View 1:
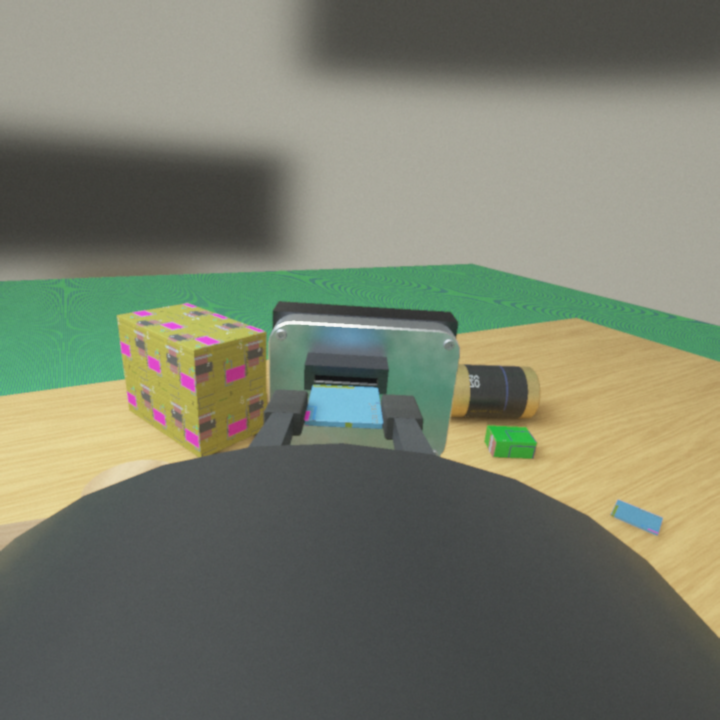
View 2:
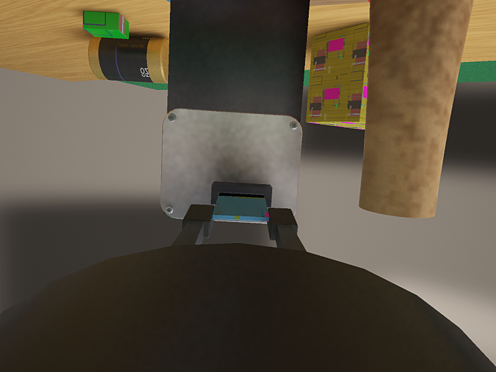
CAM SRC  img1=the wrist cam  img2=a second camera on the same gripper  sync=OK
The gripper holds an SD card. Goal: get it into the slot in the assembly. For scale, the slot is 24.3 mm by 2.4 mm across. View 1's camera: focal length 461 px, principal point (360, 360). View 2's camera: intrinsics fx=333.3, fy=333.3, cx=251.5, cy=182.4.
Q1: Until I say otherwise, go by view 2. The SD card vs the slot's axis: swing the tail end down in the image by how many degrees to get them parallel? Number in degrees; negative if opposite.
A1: -4.8

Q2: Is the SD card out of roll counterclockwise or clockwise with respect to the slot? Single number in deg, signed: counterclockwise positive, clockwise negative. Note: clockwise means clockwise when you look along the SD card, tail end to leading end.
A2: +0.6

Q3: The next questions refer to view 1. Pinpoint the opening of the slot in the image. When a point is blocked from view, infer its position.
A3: (346, 379)

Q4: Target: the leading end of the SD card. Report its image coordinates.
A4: (345, 388)

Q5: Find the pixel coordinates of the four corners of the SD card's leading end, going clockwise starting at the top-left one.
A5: (313, 384), (377, 387), (377, 392), (312, 390)

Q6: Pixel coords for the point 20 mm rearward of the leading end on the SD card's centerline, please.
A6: (344, 409)

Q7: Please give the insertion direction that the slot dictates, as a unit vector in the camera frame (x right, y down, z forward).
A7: [-0.01, -0.36, 0.93]

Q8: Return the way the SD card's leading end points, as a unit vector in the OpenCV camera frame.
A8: [-0.01, -0.28, 0.96]

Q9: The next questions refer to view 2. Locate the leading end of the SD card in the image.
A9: (241, 198)

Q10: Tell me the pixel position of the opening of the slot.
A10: (241, 195)

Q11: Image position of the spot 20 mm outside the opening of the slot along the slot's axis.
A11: (241, 202)

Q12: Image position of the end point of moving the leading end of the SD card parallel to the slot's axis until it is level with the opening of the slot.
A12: (241, 196)

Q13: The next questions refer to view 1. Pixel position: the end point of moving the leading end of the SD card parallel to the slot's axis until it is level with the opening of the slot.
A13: (345, 379)
